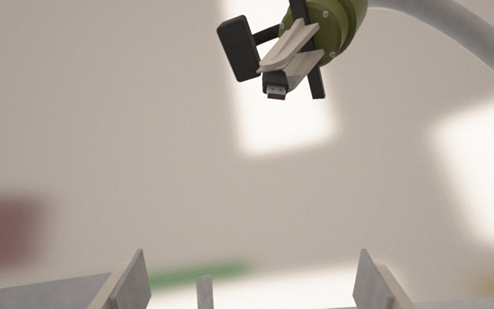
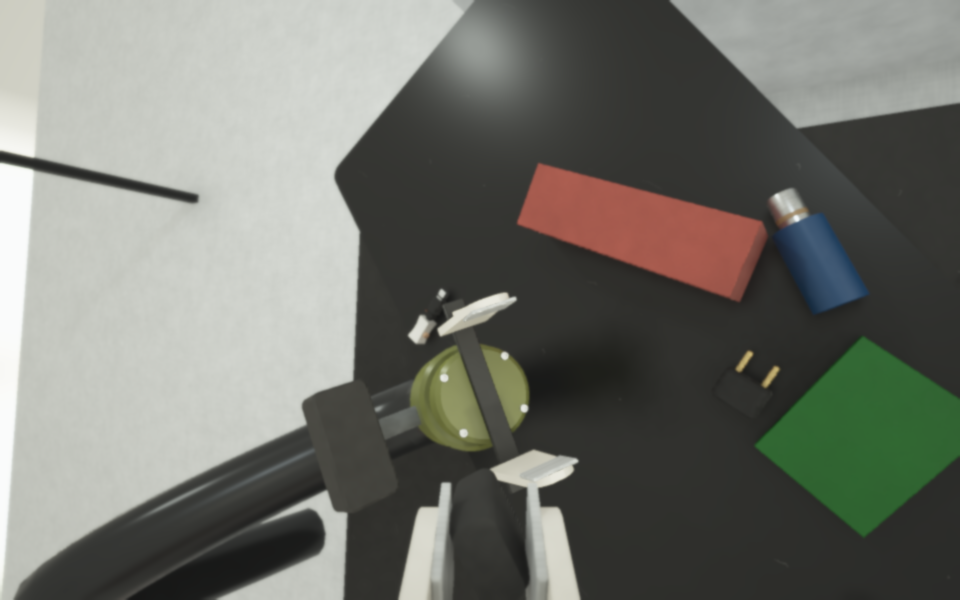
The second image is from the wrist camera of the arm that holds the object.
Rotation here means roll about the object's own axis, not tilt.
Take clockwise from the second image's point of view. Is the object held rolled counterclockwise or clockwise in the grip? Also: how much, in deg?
27° counterclockwise
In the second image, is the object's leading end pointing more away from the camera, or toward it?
Away
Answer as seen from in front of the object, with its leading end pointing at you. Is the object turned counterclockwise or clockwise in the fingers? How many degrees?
27° clockwise
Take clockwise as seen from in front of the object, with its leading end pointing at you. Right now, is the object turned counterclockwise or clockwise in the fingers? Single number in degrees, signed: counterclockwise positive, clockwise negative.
-27
